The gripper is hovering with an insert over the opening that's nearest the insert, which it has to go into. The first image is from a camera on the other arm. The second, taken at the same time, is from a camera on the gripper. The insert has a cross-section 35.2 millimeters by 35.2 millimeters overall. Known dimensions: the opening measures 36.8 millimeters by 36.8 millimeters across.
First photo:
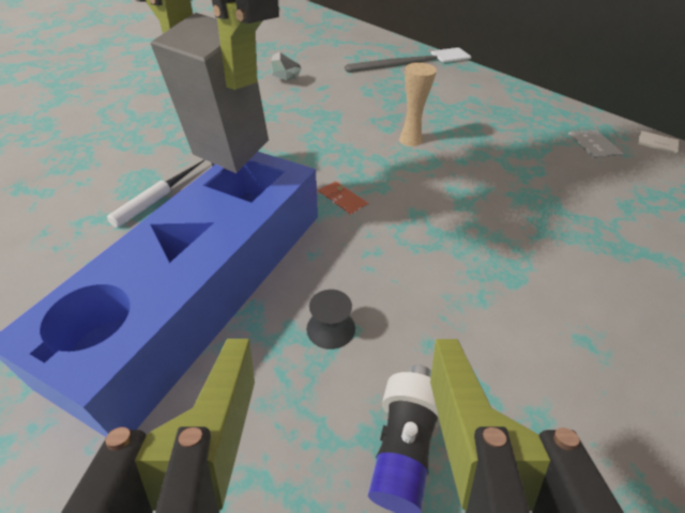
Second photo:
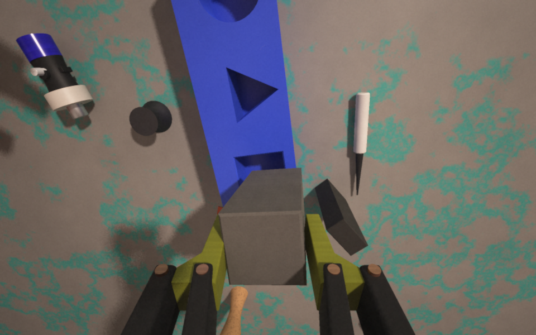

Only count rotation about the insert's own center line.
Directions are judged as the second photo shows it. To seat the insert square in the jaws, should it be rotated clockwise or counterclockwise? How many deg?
6° clockwise
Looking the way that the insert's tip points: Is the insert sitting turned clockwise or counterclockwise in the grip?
Counterclockwise
